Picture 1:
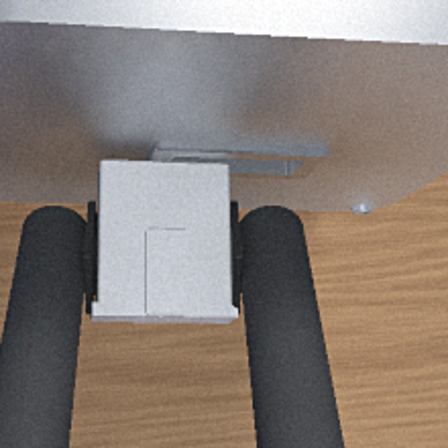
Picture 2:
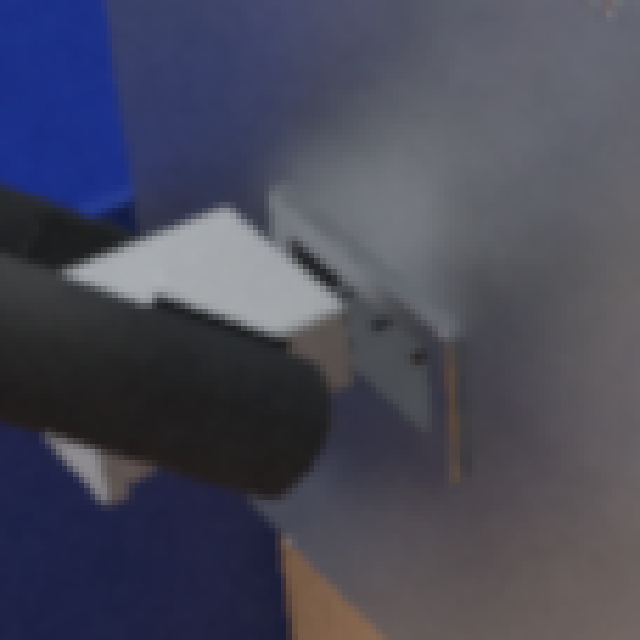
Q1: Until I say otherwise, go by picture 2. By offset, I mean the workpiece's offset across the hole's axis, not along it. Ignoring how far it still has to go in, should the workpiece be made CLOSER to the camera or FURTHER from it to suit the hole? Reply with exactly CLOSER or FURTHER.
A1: CLOSER
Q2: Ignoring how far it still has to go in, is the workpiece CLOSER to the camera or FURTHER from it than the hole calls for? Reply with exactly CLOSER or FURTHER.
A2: FURTHER
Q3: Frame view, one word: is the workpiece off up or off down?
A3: up
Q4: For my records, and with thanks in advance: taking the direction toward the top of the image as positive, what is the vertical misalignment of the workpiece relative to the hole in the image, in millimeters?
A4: +5.5 mm
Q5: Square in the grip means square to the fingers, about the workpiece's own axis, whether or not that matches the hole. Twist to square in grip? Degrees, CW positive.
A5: -6°
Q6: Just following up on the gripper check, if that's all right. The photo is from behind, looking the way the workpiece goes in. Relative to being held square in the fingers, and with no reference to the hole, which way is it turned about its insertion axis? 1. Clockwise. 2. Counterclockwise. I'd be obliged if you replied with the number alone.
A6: 1
